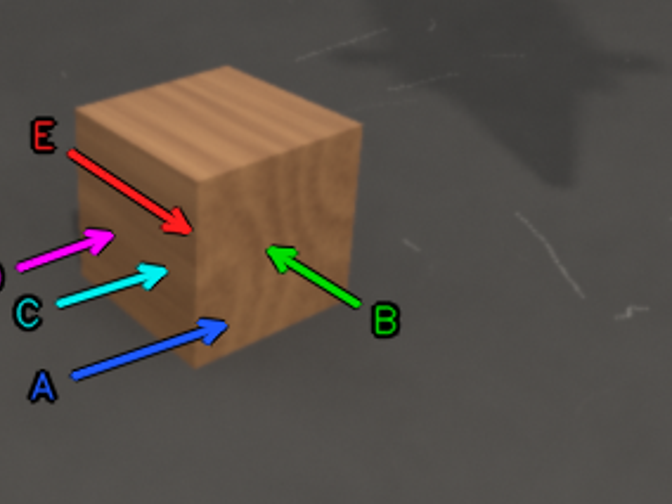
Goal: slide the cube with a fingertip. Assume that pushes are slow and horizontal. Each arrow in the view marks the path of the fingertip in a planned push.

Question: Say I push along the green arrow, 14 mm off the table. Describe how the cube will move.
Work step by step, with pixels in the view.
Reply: The push goes from (357, 304) to (272, 251).
In the view, it goes mostly left.
The center of mass is at (212, 205). Projected to the push's height, it's at (211, 242).
The push's line passes above the center of mass.
Pushing left, above the center of mass, turns it counterclockwise.
Answer: It slides, and turns counterclockwise by about 15° (seen from above).
